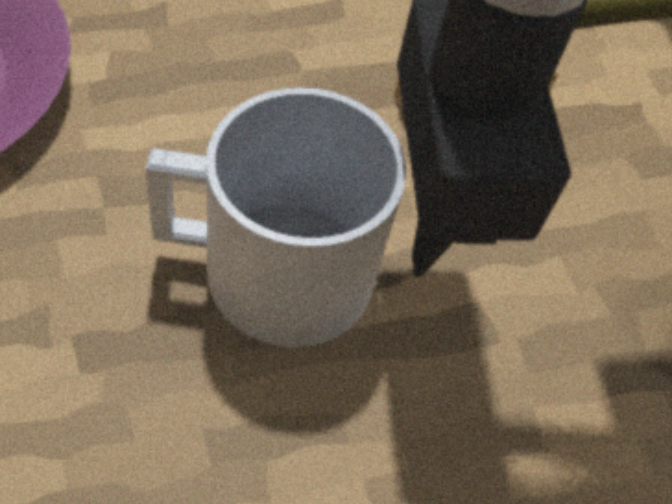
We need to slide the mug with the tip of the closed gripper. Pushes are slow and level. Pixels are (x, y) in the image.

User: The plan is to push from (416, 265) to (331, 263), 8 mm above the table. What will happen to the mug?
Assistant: It slides along with almost no turn.
